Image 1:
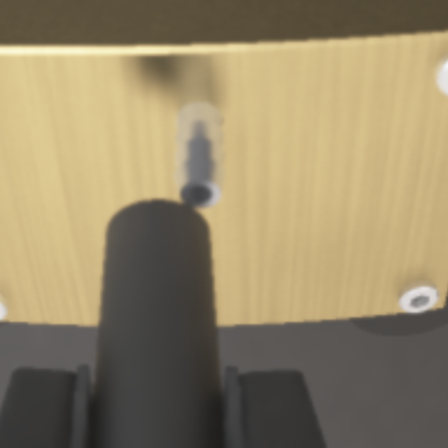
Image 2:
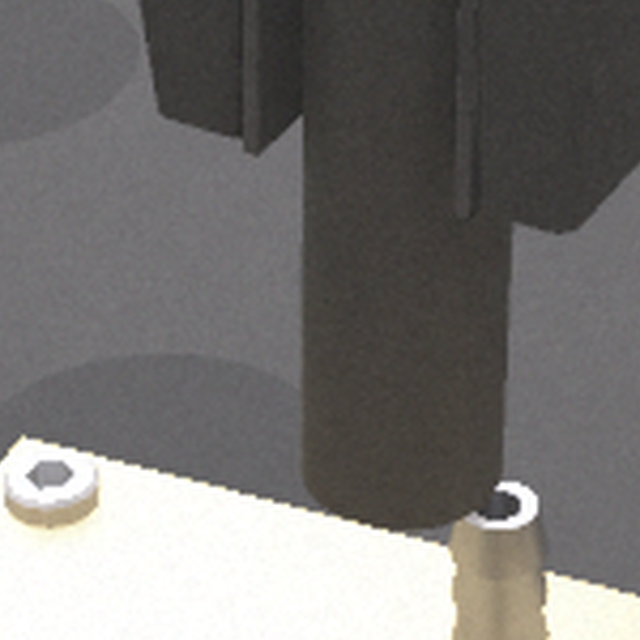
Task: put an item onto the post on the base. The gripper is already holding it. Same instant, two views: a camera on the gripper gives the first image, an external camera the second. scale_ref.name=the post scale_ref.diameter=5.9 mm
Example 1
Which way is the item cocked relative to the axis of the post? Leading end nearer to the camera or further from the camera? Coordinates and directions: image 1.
further
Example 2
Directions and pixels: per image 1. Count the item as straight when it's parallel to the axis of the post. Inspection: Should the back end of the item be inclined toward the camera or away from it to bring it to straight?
The back end should be inclined 2° away from the camera.
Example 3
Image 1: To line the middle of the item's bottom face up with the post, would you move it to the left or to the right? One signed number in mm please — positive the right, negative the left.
4
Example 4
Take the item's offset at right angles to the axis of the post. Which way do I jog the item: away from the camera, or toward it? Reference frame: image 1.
toward
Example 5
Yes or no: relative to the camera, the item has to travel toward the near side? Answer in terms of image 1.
Yes
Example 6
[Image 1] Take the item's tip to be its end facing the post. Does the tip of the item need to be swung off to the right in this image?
Yes.
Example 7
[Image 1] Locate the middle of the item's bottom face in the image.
(158, 234)
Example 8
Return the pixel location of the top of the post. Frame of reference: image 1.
(199, 194)
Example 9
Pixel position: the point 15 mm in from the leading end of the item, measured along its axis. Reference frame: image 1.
(157, 336)
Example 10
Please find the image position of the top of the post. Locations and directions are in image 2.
(498, 505)
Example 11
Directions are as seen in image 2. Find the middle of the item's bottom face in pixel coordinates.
(401, 473)
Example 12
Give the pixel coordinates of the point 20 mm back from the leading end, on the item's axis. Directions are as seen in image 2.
(408, 178)
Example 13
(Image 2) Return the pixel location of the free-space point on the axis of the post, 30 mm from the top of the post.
(490, 65)
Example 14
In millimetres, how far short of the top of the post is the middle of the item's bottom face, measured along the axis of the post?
3 mm
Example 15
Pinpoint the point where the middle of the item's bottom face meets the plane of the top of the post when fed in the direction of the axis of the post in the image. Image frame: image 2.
(402, 517)
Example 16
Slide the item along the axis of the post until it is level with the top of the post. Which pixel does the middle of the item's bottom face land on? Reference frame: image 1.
(159, 214)
